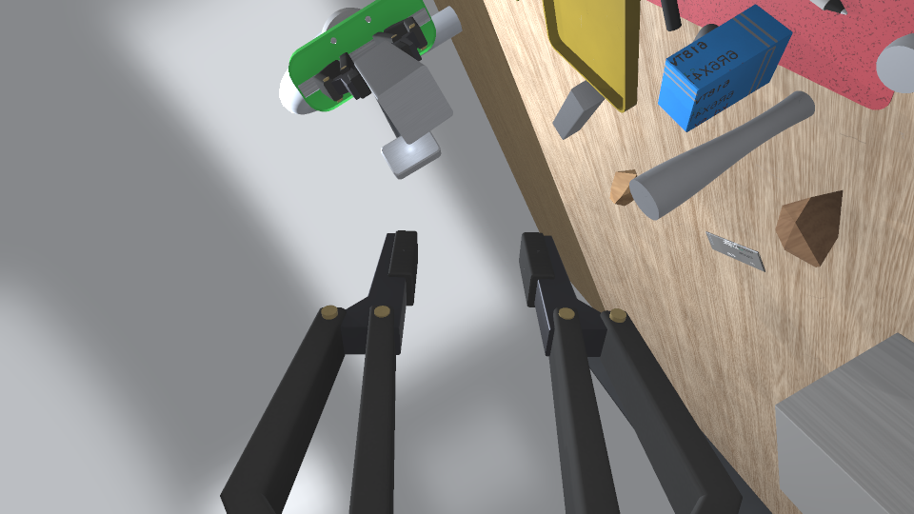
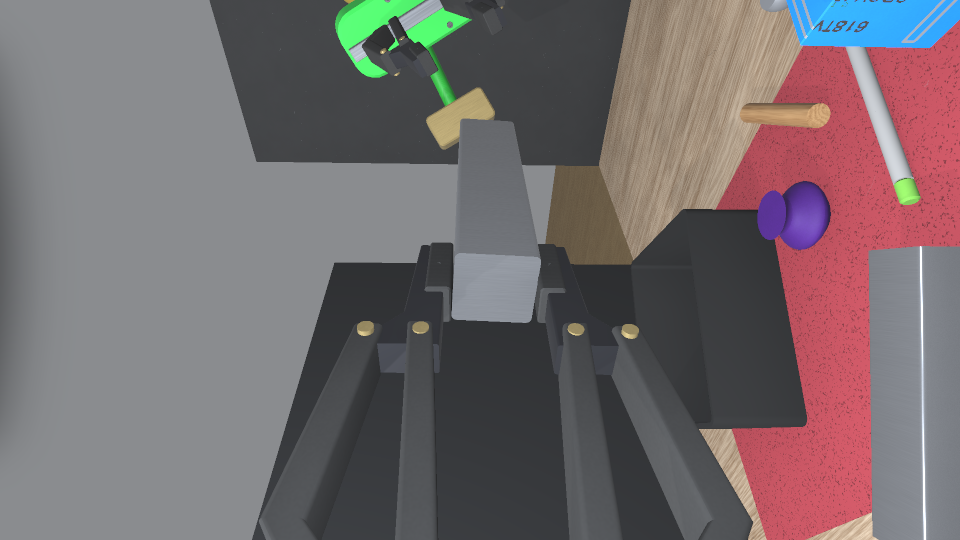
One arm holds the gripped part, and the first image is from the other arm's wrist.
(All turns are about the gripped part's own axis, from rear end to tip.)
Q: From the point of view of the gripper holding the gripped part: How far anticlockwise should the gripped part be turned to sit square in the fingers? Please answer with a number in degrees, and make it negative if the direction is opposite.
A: 3

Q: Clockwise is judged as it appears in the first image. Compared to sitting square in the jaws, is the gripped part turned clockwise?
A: No
